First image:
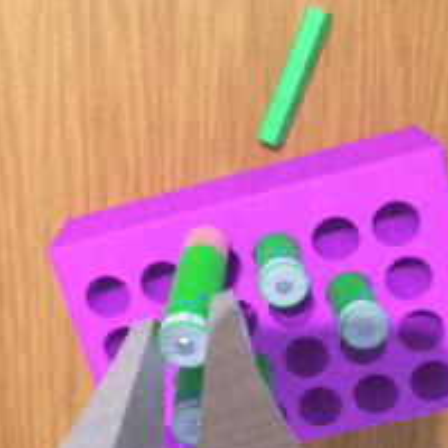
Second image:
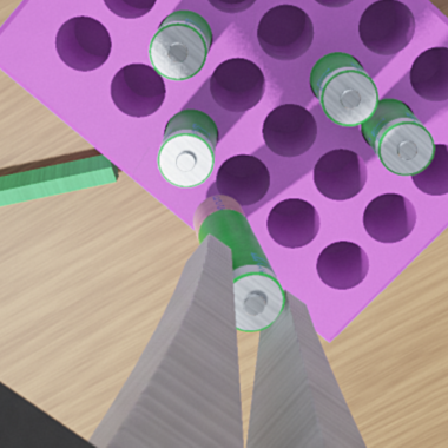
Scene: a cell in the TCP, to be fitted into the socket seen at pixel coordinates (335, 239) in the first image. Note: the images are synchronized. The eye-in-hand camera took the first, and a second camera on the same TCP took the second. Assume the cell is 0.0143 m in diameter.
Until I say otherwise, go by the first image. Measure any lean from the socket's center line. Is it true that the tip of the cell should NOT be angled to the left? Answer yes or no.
no

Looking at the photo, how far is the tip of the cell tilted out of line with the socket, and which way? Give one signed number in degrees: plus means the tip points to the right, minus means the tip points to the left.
7°

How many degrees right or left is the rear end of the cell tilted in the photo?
7° left.

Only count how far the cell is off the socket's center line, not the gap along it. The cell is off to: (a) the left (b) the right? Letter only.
a

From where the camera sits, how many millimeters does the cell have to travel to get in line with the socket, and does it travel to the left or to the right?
41 mm, to the right

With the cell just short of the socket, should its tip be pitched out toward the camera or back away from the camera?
Back away from the camera
